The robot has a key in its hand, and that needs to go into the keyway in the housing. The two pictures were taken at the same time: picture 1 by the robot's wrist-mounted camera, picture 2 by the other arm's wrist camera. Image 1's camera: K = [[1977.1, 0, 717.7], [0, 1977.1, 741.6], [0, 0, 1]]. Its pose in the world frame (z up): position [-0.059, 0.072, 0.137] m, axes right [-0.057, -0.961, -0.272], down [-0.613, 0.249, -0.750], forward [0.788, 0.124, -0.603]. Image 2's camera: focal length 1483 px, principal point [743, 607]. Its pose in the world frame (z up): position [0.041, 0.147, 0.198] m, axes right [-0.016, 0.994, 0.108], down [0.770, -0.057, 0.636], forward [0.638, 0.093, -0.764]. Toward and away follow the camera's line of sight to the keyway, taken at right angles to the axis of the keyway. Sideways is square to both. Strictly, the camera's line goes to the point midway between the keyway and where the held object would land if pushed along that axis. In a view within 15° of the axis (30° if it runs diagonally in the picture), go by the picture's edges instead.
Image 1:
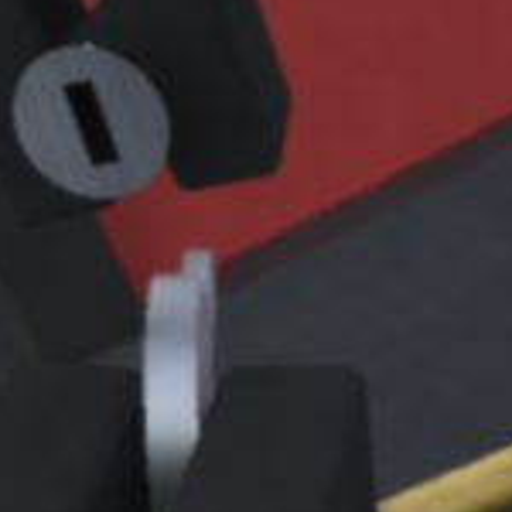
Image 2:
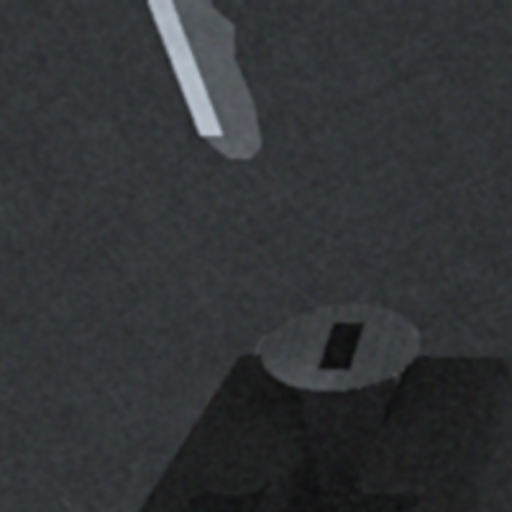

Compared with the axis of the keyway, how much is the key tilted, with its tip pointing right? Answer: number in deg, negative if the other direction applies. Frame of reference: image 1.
-6

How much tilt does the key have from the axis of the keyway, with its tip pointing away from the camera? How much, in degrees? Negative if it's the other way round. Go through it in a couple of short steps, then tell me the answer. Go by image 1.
Tip at [202, 277]
30 mm back along its center line: [185, 433]
If it were straight, that would be at [123, 447]
The difference has a component of 40.7 px towards the camera
At about 13.23 px/mm, that's 40.7 / 13.23 = 3.1 mm
Its back end leans asin(3.1 / 30) = 6° that way, so its tip points away from the camera
=> 6

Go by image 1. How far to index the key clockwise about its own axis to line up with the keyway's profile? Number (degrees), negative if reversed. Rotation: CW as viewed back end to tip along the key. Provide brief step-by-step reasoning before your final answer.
Across its tip, its midline runs from [189, 277] to [214, 277]
Matched to the keyway, that would run from [190, 280] to [214, 274]
So it's rolled about 16° clockwise
=> -16

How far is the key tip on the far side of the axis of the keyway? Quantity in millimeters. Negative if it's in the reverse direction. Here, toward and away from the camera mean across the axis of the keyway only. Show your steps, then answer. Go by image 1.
Image 1: tip at [202, 277], keyway at [91, 123]
Image 2: tip at [245, 153], keyway at [341, 346]
Let g be the gap along the axis, d the offset away from image 1's camera, and s the offset to the right in image 1
s ≈ 12.8 mm
In image 1 it looks 4.5 mm out along the axis: 0.38 g + 0.92 d - 0.09 s = 4.5
In image 2 it looks 15.7 mm out along the axis: 0.85 g + 0.24 d + 0.47 s = 15.7
Solving: g = 10.9 mm, d = 1.6 mm
=> 1.6

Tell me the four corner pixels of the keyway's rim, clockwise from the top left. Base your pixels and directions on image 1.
[61, 84], [91, 78], [121, 161], [92, 167]

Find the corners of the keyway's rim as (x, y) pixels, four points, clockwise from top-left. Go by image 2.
[333, 322], [365, 323], [349, 370], [317, 370]

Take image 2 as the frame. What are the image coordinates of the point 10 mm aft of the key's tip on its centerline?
[198, 26]

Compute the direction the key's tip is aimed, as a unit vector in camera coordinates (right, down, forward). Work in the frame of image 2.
[0.12, 0.73, 0.68]

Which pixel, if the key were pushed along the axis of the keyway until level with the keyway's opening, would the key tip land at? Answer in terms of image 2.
[272, 277]

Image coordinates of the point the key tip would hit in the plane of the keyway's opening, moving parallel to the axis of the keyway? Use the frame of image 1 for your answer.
[224, 227]

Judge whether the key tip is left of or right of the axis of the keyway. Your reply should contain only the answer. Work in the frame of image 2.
left

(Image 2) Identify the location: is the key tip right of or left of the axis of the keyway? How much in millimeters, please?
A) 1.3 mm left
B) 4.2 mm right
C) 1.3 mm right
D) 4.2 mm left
D

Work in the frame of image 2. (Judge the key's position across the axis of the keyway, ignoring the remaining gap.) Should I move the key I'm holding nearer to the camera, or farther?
I should move it nearer.

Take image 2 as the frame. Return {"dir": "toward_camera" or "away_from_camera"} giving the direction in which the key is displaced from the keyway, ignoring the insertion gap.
{"dir": "away_from_camera"}
